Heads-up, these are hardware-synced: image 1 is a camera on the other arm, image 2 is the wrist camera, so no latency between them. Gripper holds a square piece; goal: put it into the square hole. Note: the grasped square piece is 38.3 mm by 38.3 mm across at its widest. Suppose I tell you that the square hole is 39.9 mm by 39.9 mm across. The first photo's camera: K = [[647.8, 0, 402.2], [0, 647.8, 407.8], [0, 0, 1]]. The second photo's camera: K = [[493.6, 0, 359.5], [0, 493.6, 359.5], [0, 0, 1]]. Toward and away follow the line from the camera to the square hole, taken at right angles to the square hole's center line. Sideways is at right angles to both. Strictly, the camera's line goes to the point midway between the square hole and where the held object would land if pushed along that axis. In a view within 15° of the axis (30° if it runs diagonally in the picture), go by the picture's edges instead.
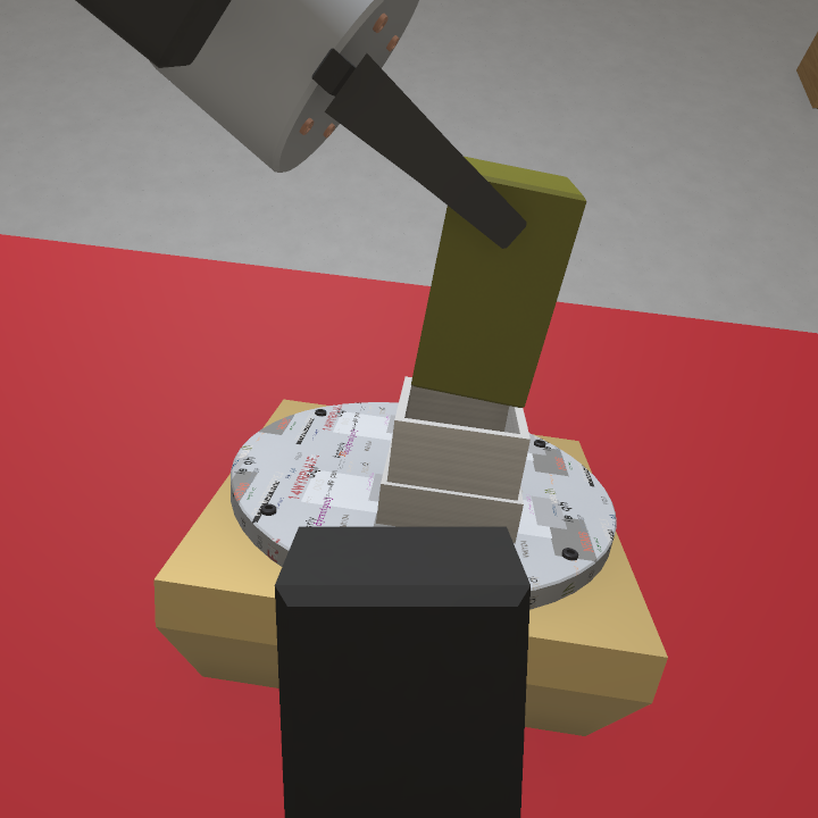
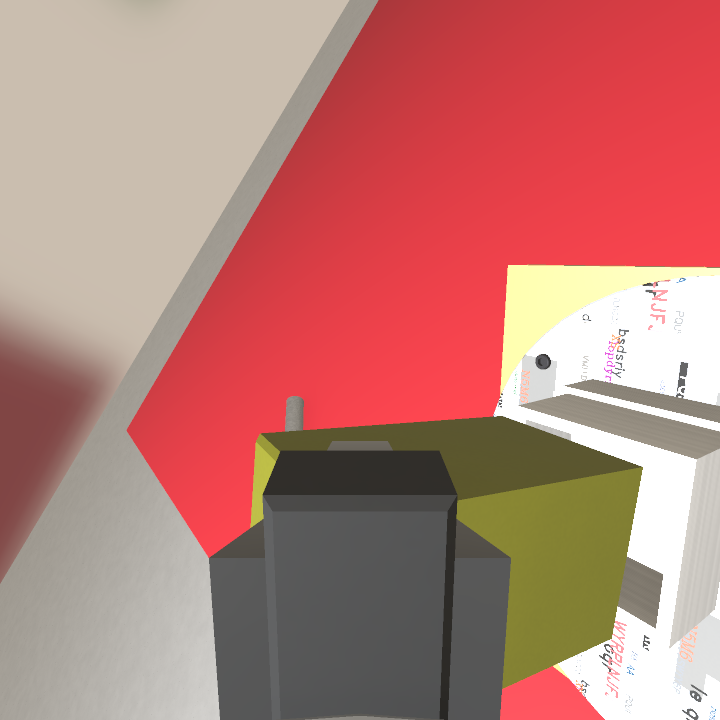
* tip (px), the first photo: (467, 375)
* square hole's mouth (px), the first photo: (462, 405)
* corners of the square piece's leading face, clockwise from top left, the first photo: (421, 346), (514, 364), (519, 408), (414, 386)
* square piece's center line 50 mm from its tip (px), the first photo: (501, 236)
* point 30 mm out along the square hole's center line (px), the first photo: (474, 326)
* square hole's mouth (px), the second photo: (584, 513)
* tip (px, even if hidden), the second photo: (554, 513)
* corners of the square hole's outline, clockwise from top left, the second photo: (525, 419), (678, 468), (655, 629), (516, 546)
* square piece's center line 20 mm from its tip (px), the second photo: (493, 527)
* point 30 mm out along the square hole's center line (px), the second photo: (505, 551)
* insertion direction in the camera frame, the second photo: [0.83, -0.11, 0.54]
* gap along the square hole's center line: 13.2 mm
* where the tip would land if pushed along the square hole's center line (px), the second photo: (586, 499)
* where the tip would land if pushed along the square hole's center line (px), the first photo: (461, 409)

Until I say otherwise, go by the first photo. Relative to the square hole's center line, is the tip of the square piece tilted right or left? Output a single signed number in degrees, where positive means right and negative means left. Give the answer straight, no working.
-4.2

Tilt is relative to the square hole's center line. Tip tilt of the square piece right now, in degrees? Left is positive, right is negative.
+4.2°

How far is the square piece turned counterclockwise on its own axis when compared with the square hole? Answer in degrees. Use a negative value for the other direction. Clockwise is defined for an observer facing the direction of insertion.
0.0

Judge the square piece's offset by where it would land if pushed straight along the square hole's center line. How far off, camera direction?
4.1 mm too close to the camera.

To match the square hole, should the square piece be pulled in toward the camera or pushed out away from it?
Pushed out

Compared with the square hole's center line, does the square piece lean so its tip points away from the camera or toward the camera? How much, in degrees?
away, 5.9°

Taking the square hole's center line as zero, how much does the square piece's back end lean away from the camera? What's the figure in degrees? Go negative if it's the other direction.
-5.9

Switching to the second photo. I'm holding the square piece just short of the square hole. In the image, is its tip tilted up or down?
Down

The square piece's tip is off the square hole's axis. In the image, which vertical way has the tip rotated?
Down

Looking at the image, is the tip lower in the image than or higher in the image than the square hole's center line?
higher

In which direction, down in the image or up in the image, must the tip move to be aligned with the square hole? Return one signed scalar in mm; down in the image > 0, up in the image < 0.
2.9
